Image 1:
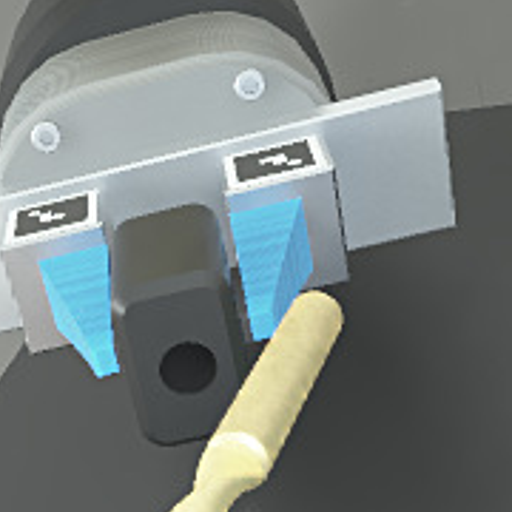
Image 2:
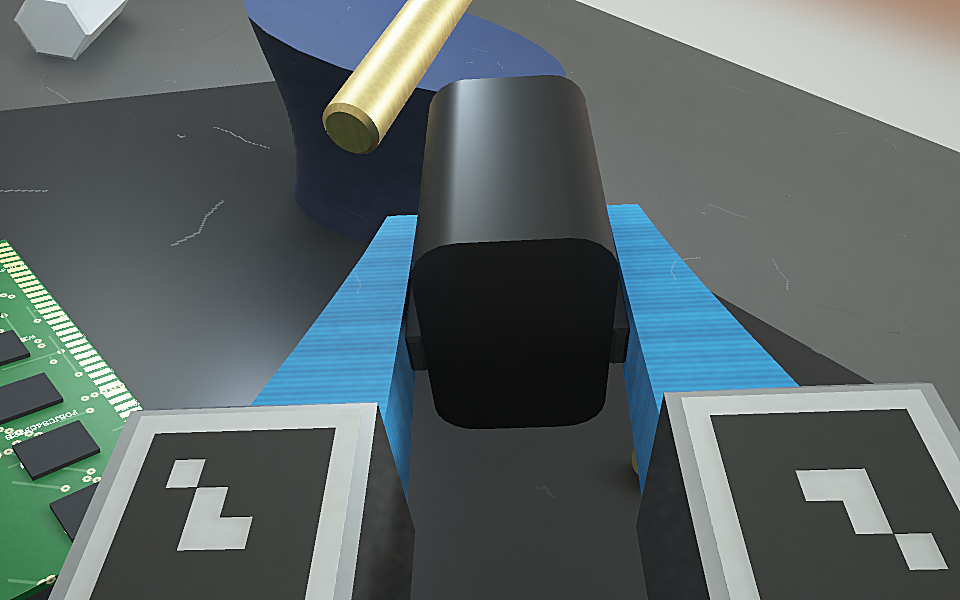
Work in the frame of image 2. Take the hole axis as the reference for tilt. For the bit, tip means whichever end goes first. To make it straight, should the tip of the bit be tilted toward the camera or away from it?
The tip should be tilted 9° toward the camera.
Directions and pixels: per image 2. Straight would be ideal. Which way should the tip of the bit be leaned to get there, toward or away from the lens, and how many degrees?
Toward the lens, 9°
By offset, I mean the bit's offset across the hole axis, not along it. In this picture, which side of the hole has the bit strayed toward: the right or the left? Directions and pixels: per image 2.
It has strayed toward the left.
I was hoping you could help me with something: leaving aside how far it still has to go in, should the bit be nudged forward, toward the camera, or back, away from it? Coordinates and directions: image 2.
back
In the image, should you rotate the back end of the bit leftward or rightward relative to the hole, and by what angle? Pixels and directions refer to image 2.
Leftward, 17°
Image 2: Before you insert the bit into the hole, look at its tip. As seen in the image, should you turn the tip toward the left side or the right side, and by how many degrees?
The right side, 17 degrees
